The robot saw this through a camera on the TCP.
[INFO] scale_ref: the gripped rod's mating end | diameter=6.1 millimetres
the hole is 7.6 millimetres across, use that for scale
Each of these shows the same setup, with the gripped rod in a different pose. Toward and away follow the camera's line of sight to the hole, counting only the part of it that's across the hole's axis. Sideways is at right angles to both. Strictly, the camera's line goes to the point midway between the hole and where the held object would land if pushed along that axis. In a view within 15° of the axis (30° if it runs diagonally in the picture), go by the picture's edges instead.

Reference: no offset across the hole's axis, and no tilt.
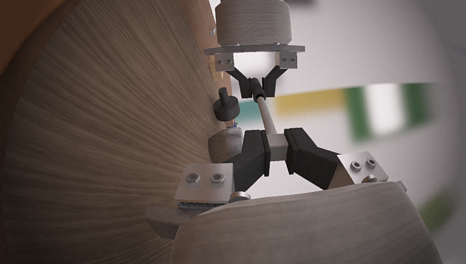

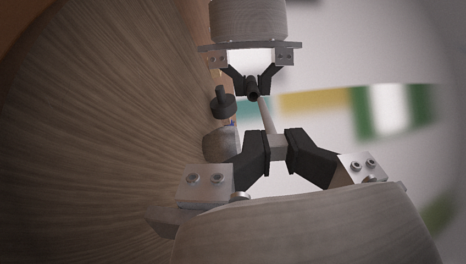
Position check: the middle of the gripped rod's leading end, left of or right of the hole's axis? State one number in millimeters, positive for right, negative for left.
5.1
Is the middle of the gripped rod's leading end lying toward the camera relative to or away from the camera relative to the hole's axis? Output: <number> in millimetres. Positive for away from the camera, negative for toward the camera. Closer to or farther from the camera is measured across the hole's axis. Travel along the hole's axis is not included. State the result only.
4.3
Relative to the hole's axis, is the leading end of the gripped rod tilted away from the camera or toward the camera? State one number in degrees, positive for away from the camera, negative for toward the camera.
1
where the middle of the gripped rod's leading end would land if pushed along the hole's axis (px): [260, 99]

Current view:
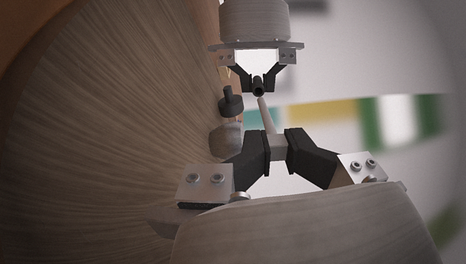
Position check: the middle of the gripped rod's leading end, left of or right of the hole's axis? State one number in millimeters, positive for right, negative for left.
0.9
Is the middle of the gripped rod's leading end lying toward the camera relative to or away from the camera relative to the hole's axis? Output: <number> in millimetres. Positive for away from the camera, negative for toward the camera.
4.6
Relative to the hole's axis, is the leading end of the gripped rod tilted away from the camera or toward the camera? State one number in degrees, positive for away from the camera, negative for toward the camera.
-3
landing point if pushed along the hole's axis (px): [259, 96]

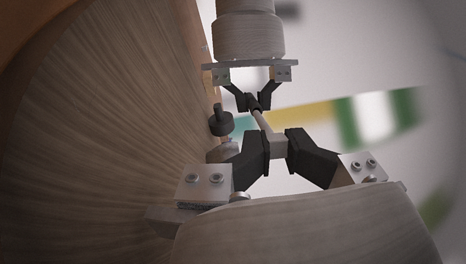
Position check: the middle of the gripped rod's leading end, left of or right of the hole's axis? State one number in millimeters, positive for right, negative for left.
-1.4
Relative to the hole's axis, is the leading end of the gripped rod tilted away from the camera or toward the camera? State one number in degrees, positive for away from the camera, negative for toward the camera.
5
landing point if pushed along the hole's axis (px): [255, 111]

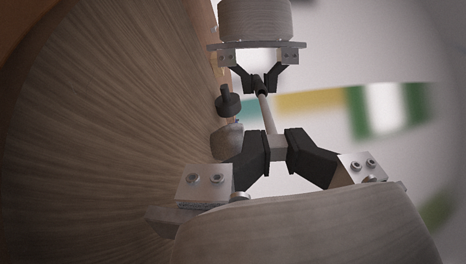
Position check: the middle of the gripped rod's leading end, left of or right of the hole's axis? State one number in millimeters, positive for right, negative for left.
-1.3
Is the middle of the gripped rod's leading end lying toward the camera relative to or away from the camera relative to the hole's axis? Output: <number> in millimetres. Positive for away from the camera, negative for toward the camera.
0.4
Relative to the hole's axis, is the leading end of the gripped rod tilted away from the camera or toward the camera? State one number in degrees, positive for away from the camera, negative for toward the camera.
-2
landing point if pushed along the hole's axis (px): [260, 94]

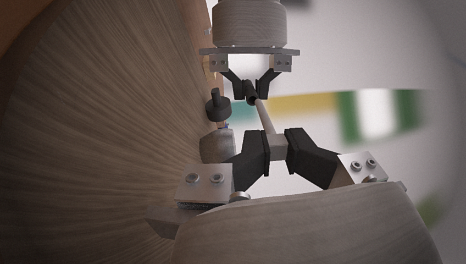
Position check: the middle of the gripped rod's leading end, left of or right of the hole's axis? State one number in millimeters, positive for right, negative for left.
3.9
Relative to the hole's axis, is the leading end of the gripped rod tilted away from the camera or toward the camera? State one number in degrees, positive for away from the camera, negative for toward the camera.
2
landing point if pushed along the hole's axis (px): [257, 99]

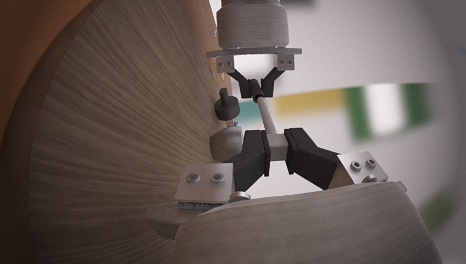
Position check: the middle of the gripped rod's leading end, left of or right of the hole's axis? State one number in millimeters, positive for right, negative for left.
1.0
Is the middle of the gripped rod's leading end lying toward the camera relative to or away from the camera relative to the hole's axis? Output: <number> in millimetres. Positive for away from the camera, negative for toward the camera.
-2.9
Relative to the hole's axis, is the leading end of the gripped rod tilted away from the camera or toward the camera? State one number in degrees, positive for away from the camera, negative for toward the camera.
0
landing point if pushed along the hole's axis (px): [258, 94]

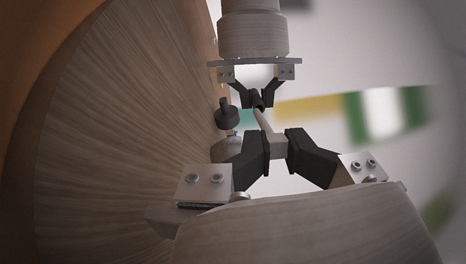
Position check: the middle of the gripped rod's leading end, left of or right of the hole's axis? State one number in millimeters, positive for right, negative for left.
-3.6
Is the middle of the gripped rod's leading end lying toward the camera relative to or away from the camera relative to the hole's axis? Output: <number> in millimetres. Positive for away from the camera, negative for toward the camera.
-2.7
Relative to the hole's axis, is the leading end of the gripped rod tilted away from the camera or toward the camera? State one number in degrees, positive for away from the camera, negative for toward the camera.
6
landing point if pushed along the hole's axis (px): [254, 107]
